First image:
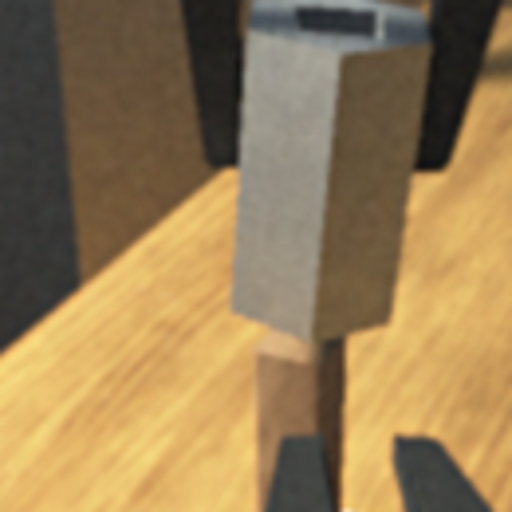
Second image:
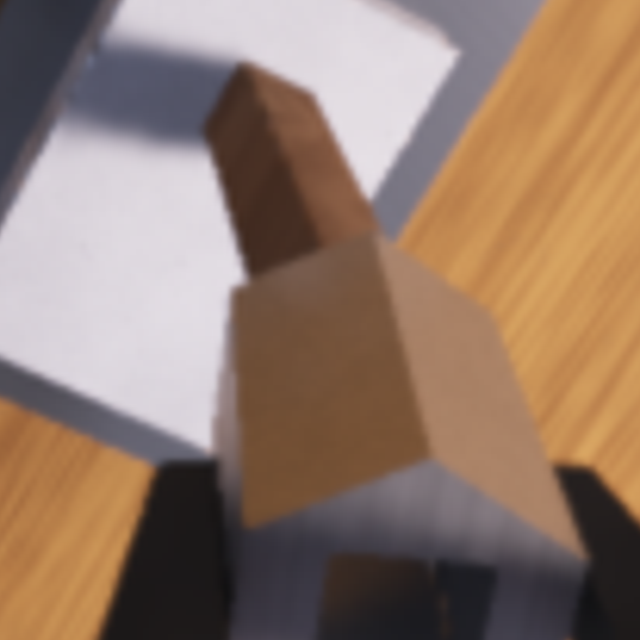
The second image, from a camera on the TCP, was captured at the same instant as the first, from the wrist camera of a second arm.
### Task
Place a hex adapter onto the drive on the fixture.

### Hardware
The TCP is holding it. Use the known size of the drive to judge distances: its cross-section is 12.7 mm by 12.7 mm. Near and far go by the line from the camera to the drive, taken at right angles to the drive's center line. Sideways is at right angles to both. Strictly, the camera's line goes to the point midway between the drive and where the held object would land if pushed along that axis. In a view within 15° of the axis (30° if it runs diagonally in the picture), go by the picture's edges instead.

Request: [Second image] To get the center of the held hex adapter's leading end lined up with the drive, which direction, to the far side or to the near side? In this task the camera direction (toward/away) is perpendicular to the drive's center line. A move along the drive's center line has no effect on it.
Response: far side
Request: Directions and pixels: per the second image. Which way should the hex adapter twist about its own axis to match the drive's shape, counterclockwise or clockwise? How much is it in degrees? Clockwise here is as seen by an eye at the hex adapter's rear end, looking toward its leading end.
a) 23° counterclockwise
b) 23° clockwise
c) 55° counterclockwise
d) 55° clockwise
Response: b
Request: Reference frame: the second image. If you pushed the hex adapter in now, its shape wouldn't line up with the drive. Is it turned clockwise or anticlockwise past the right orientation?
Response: It's turned anticlockwise past it.
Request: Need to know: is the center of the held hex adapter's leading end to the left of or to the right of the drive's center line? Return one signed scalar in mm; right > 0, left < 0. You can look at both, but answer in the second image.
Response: -0.7
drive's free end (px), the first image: [301, 340]
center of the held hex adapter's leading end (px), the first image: [310, 297]
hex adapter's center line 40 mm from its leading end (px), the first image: [334, 65]
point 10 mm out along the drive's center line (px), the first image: [301, 289]
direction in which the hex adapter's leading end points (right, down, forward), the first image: [-0.06, 0.85, 0.53]
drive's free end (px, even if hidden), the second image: [348, 343]
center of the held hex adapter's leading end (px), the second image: [350, 368]
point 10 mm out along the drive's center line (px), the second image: [364, 384]
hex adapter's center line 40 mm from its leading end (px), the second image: [392, 583]
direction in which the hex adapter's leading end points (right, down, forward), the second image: [-0.01, -0.42, 0.91]
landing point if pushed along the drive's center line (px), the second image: [336, 330]
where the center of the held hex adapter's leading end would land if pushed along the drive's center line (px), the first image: [309, 344]
